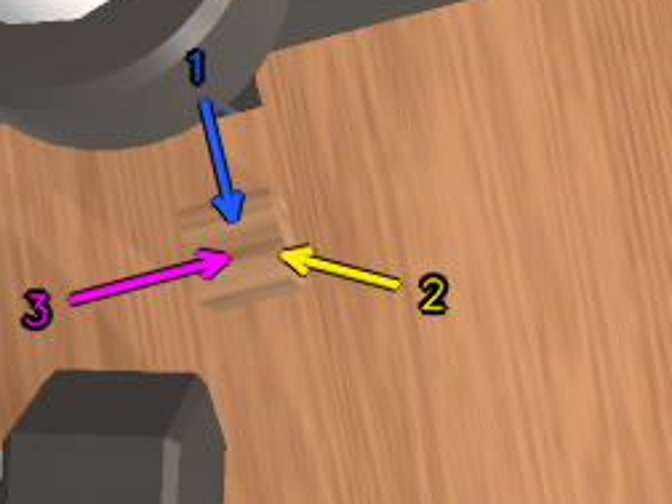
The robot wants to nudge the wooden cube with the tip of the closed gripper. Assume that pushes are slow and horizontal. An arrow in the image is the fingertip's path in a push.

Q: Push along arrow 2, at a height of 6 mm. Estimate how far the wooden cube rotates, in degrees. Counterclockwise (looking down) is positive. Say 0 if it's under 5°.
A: 0
